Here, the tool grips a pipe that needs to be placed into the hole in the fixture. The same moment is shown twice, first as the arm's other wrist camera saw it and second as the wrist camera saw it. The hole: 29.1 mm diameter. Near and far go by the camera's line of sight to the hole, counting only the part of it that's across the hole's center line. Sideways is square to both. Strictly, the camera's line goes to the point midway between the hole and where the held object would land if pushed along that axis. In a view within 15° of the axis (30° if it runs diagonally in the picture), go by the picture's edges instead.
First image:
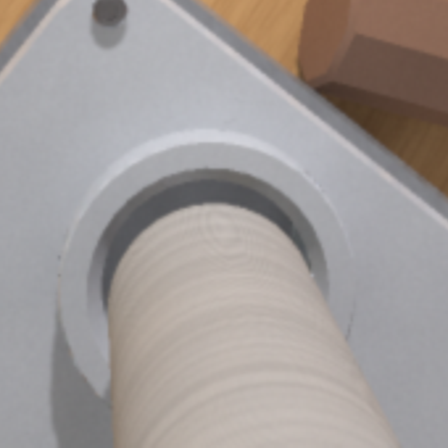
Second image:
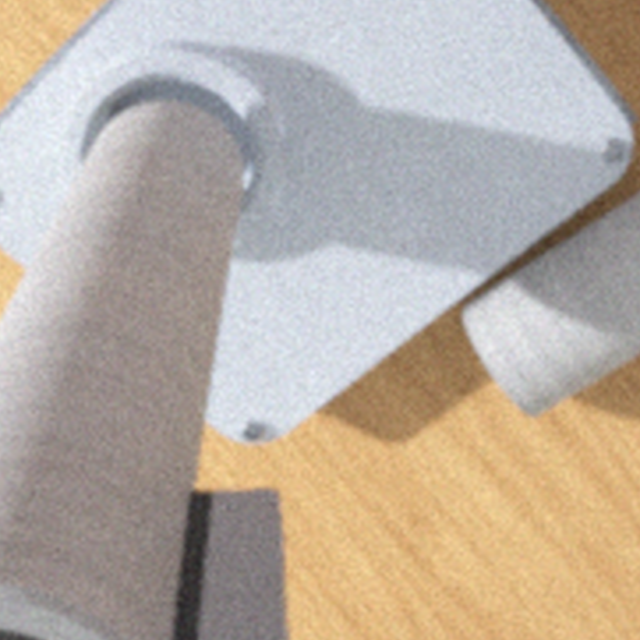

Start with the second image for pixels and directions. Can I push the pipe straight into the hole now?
Yes. It's lined up and straight, so guide it straight in.
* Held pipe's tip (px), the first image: [211, 308]
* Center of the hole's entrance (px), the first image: [208, 290]
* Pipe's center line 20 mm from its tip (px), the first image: [227, 367]
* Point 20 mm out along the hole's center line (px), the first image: [222, 342]
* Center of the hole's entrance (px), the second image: [171, 160]
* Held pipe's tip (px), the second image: [166, 175]
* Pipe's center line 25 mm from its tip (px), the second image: [145, 233]
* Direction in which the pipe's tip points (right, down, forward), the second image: [-0.06, -0.63, 0.77]
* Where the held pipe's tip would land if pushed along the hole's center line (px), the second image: [171, 161]
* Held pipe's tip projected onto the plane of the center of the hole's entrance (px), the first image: [207, 291]

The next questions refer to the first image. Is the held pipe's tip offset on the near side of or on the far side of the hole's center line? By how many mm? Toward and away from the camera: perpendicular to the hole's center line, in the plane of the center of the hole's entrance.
0.0 mm

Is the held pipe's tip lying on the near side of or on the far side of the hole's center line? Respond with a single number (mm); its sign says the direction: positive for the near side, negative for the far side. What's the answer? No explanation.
0.0
